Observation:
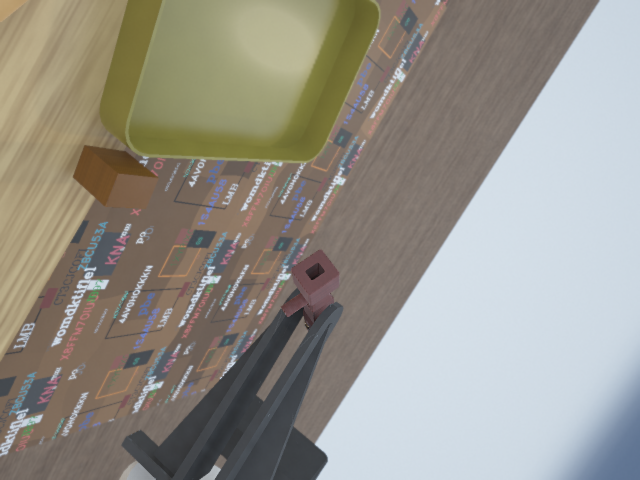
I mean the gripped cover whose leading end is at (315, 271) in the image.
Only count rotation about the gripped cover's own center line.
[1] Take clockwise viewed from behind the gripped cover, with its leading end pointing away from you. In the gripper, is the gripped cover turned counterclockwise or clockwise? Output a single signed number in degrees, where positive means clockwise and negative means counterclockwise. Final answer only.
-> -17
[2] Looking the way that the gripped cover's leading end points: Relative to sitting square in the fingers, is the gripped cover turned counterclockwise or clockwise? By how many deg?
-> counterclockwise, 17 degrees
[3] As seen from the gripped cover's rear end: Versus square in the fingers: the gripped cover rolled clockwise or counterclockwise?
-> counterclockwise
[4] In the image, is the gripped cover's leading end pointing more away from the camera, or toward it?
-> toward
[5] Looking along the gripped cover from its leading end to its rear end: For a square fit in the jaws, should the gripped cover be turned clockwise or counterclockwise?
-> counterclockwise
